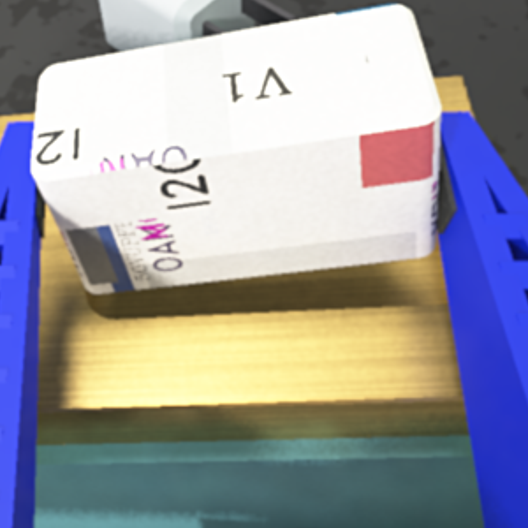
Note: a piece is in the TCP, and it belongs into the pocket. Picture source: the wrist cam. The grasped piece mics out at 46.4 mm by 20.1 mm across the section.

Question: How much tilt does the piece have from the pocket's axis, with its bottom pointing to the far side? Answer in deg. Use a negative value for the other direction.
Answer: -4
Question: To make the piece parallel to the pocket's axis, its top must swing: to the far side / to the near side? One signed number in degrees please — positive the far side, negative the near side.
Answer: -4
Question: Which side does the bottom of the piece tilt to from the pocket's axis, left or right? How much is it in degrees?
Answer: Right, 7°
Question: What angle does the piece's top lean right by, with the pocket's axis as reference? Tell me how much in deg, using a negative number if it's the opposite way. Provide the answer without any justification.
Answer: -7
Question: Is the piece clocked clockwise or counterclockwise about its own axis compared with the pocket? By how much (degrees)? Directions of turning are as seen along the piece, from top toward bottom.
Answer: 0°
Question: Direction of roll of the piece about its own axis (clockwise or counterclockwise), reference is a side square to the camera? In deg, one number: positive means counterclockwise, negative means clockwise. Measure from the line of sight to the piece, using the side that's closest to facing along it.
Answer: -5
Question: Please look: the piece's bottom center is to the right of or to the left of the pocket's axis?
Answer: Left
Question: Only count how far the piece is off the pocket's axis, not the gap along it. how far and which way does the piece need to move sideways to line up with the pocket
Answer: 2 mm right
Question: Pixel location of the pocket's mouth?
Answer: (262, 236)
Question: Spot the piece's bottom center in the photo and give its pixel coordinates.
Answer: (247, 220)
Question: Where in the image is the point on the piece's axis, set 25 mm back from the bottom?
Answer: (220, 94)
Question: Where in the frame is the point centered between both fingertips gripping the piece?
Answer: (231, 129)
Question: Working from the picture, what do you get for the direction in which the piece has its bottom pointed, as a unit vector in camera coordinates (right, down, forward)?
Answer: [0.29, 0.63, 0.72]
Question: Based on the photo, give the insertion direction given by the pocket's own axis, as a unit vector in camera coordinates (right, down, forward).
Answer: [0.19, 0.58, 0.79]
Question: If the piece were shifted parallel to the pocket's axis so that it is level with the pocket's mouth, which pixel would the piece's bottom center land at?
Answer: (247, 233)
